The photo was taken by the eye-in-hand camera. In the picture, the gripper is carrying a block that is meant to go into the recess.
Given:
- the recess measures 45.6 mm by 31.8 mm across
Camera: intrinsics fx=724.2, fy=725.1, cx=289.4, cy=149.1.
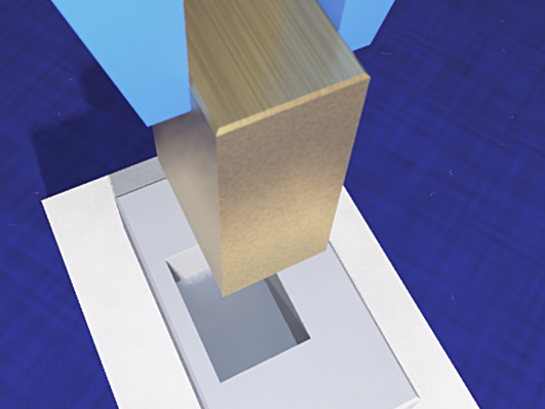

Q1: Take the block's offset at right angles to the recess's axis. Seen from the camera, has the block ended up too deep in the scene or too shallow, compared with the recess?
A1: Too deep
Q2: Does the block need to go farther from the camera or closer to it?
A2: Closer to the camera, by 1.4 mm.
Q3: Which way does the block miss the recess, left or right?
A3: right
